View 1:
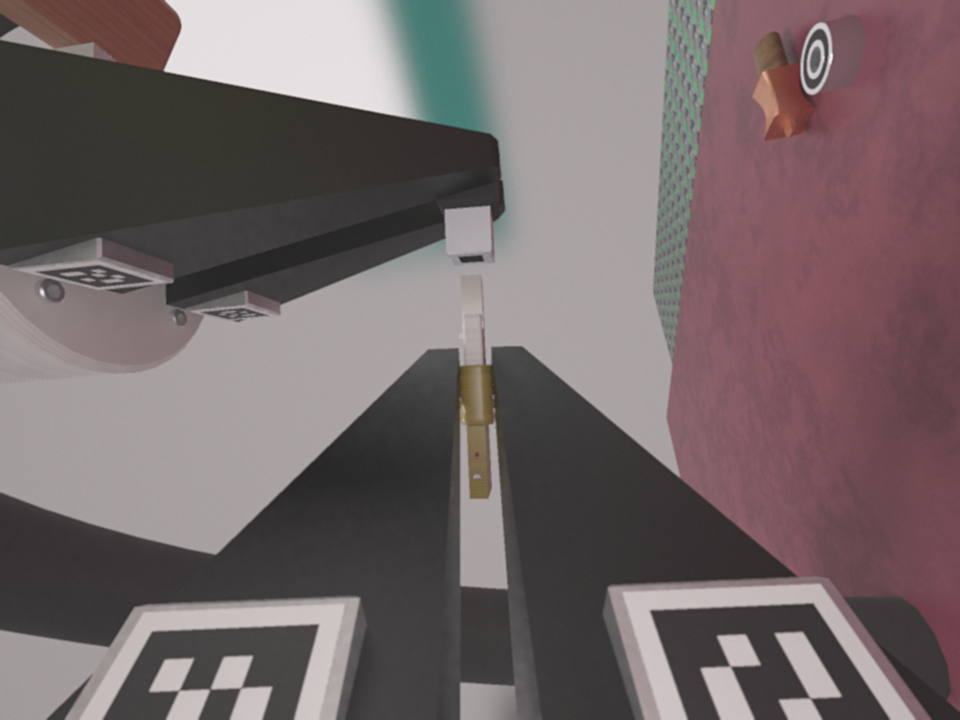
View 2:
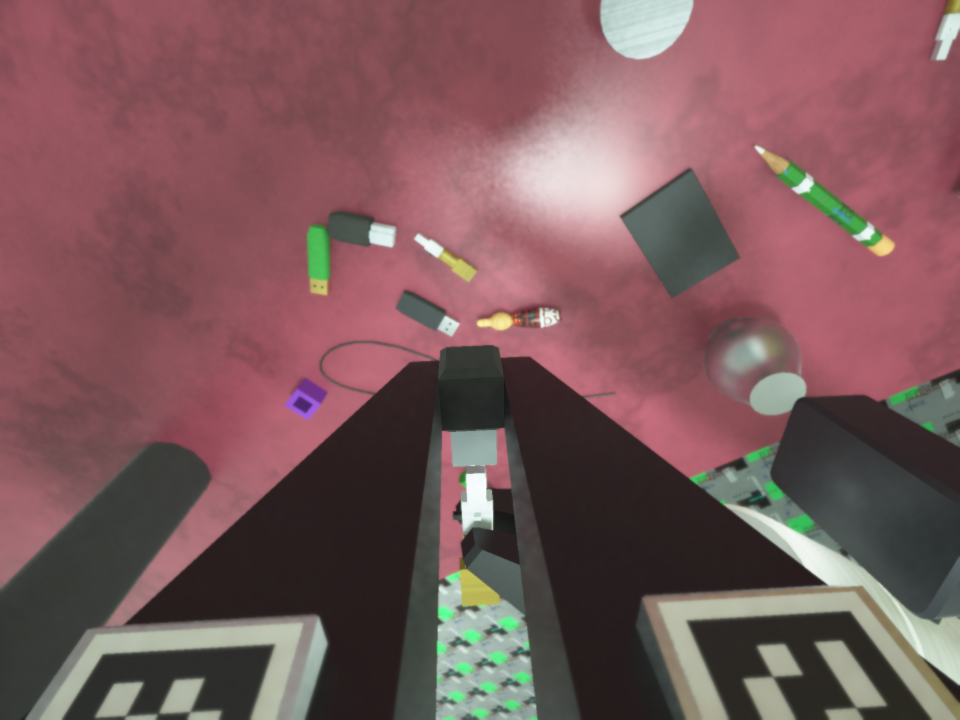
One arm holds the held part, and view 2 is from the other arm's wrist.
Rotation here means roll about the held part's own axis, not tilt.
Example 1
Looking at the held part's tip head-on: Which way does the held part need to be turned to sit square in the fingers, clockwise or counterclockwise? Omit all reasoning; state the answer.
Counterclockwise
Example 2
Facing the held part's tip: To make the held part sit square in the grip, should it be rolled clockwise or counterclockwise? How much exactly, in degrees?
Counterclockwise, 6.1 degrees
